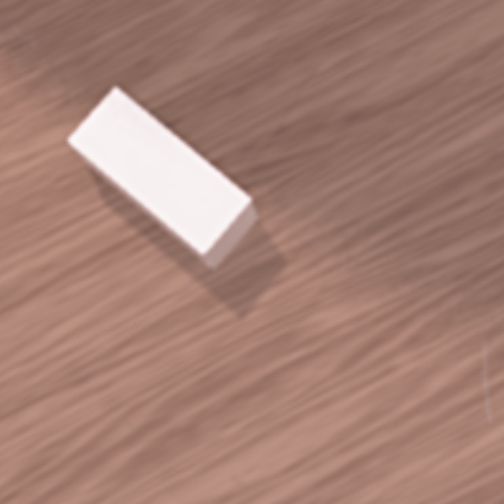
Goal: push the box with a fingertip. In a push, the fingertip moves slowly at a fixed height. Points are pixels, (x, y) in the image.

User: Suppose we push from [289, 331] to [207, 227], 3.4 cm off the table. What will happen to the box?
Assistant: It slides along with almost no turn.
